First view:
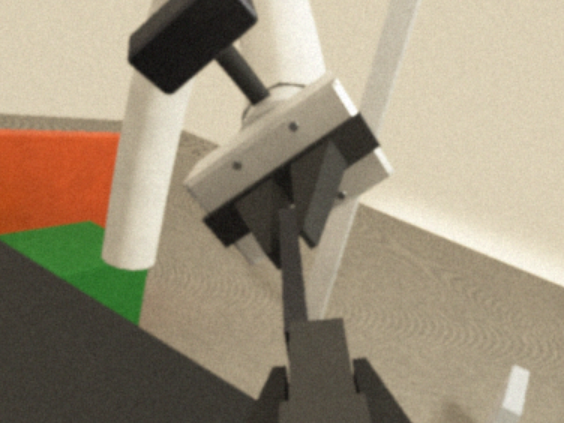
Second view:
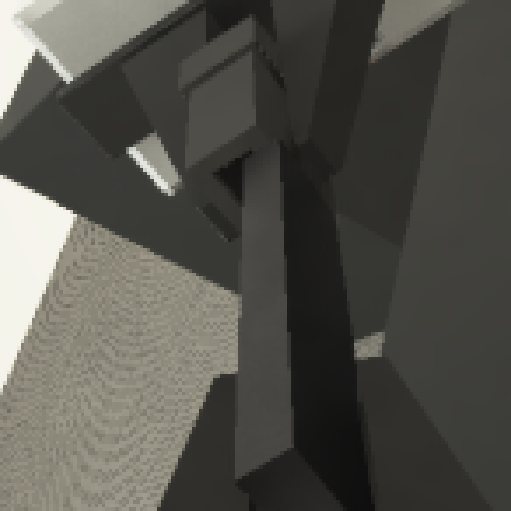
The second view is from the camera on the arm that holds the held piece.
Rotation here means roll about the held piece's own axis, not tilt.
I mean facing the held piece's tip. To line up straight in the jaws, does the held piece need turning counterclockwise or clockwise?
counterclockwise

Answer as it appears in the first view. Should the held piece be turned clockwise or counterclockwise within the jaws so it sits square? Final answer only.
counterclockwise

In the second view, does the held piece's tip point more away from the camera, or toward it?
away

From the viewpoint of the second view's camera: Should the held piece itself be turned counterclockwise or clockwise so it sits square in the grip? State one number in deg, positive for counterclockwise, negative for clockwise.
-28.4

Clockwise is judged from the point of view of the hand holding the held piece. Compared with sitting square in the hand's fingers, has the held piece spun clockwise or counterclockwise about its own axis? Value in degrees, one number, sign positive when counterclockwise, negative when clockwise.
28.4
